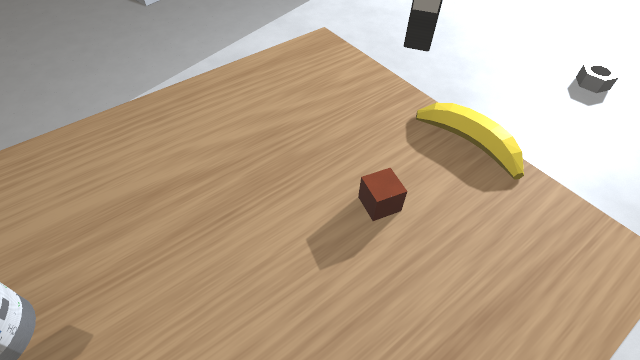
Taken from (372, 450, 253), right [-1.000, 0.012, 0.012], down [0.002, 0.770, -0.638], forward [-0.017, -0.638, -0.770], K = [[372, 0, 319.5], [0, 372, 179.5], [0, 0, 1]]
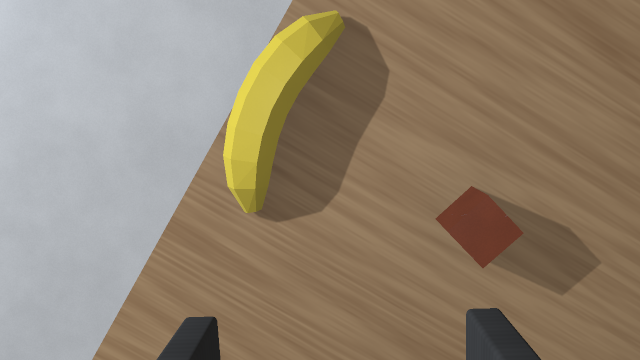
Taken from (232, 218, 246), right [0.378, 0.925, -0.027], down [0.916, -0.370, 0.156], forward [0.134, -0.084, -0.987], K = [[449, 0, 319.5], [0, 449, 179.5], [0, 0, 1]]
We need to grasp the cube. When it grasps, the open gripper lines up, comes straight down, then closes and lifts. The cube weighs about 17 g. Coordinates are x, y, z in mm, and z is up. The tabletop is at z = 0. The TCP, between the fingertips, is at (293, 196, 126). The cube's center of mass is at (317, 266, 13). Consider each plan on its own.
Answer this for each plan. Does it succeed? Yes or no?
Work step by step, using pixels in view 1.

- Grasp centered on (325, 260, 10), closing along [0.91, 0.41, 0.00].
Open fingertips: (332, 204) and (405, 177)
Their height above the table: 10 mm
Way in: clear.
The fingers overlap it by 17 mm from their tips.
Width at the pads: 26 mm
Once gripped, the pads press on it head-on.
Weight: about 17 g
Center of mass: (381, 194), 10 mm horizontally from the middle of where it's gripped
The pads can hold that.
Answer: Yes

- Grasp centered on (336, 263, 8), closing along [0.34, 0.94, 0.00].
Open fingertips: (345, 229) and (367, 165)
Their height above the table: 8 mm
Way in: clear.
The fingers overlap it by 19 mm from their tips.
They meet a corner or a slope.
That's too steep for friction to hold.
Answer: No

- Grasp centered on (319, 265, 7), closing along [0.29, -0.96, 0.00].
Open fingertips: (362, 167) and (396, 232)
Their height above the table: 7 mm
Way in: clear.
The fingers overlap it by 19 mm from their tips.
Width at the pads: 26 mm
Once gripped, the pads press on it head-on.
Weight: about 17 g
Center of mass: (381, 194), 2 mm horizontally from the middle of where it's gripped
The pads can hold that.
Answer: Yes
